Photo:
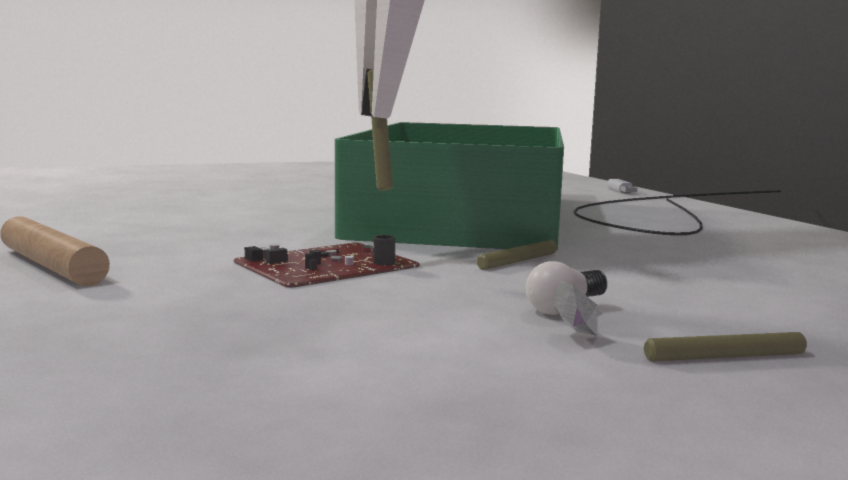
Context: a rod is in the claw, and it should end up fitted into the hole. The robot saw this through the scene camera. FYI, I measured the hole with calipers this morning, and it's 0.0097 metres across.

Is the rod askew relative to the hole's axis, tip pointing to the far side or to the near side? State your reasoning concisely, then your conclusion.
If it were straight, the rod would be seen about 82° from end-on
It's seen about 95° from end-on
Its upper end leans 95 - 82 = 13° to the far side, so its tip points to the near side
Final answer: near side
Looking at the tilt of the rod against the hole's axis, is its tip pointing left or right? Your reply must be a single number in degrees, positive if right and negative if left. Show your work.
Tip at [385, 189]
30 mm back along its center line: [380, 134]
If it were straight, that would be at [385, 133]
The difference has a component of 5.3 px left
At about 1.87 px/mm, that's 5.3 / 1.87 = 2.8 mm
Its upper end leans asin(2.8 / 30) = 5° that way, so its tip points right
Final answer: 5
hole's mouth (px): [384, 236]
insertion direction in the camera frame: [-0.02, 0.98, 0.21]
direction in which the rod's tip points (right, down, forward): [0.08, 1.00, -0.02]
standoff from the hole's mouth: 25.9 mm
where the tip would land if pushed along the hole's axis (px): [384, 236]
